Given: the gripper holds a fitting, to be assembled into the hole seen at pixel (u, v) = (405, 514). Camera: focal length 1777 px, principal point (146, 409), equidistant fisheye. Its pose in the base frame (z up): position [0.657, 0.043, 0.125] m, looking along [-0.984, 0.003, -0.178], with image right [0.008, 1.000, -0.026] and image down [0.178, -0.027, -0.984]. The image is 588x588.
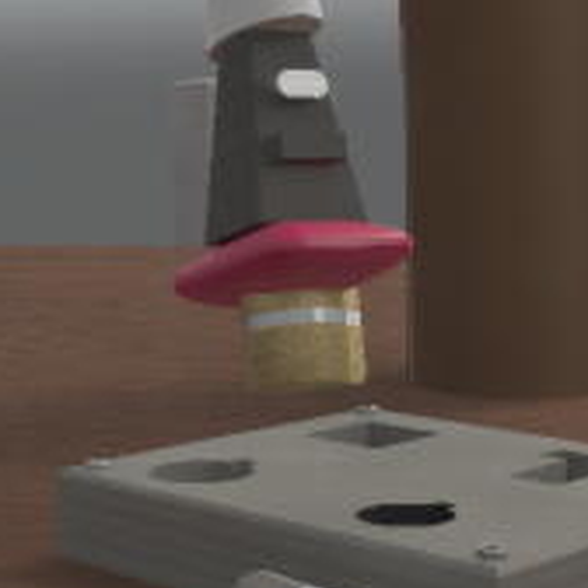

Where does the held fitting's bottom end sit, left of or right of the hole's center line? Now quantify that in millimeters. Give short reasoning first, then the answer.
Leading end at (301, 387), hole at (405, 514)
Gap along the axis ≈ 22.5 mm
Pushed straight in, it lands at (302, 522)
Its miss has a component of 103.0 px left
Scale that way ≈ 6.02 px/mm
Offset = 103.0 / 6.02 = 17.1 mm
Answer: 17.1 mm left

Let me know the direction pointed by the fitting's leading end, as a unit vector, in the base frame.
[0.24, 0.07, -0.97]

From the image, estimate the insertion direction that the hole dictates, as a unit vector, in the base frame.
[0.00, 0.00, -1.00]

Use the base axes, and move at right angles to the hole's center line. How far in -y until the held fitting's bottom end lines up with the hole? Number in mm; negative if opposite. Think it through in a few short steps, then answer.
Move right ≈ 17.1 mm, along [0.12, 0.99, 0.00]
Move away from the camera ≈ 4.9 mm, along [-0.99, 0.12, 0.00]
y: 17.1 × 0.99 + 4.9 × 0.12 = 17.5 mm
Answer: -17.5

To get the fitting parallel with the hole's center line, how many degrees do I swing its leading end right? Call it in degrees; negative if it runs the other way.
-6

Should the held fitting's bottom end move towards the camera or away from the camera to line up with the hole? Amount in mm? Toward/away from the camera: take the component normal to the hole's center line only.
Can't tell exactly from this view: probably between 3.0 mm away and 14.0 mm away. I'd look again from closer, or from another side.

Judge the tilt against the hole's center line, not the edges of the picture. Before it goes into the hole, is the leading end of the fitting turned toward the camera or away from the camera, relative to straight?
toward

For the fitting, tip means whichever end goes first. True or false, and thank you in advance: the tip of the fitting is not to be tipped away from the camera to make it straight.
False

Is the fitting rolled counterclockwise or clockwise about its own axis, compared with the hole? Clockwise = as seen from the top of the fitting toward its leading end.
Clockwise

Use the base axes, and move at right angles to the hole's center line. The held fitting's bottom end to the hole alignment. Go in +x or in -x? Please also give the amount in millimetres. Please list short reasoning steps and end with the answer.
Move right ≈ 17.1 mm, along [0.12, 0.99, 0.00]
Move away from the camera ≈ 4.9 mm, along [-0.99, 0.12, 0.00]
x: 17.1 × 0.12 + 4.9 × -0.99 = -2.8 mm
Answer: 2.8 mm -x

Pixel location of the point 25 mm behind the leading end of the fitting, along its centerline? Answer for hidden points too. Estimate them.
(285, 235)

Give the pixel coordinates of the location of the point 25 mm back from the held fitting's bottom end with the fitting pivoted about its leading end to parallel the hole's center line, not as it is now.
(299, 233)

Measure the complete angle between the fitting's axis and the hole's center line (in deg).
15
